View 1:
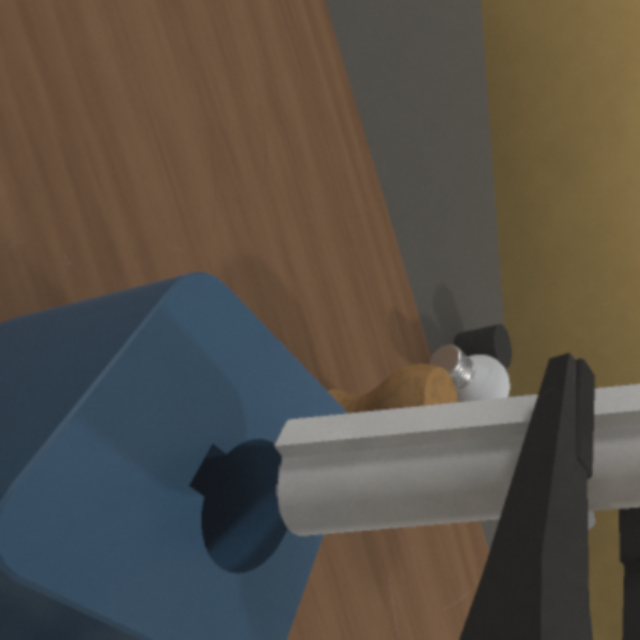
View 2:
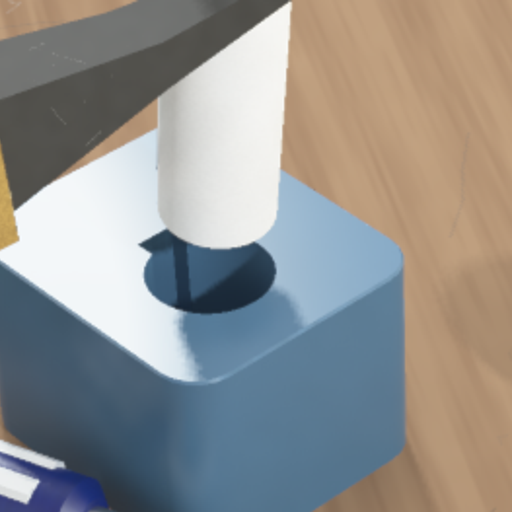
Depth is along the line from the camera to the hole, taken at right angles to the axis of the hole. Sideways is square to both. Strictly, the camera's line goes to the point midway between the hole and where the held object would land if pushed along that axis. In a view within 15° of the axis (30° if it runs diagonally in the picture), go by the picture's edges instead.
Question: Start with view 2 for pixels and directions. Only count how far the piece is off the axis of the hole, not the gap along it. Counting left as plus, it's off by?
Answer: -2.2 mm
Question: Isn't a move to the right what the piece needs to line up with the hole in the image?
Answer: No
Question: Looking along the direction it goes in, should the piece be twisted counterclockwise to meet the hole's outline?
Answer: Yes.
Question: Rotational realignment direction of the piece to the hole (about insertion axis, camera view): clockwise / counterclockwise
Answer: counterclockwise
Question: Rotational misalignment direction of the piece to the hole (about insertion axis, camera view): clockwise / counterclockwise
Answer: clockwise
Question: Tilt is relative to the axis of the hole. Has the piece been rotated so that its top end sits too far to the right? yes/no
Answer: yes
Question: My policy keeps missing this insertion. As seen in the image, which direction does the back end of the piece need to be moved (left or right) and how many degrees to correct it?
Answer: Left, 5 degrees
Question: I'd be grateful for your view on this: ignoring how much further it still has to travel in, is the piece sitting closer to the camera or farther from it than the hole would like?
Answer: farther
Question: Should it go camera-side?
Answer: Yes.
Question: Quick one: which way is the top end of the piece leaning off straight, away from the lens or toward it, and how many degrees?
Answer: Toward the lens, 6°
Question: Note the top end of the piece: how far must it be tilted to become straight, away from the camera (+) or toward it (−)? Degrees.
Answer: 6°
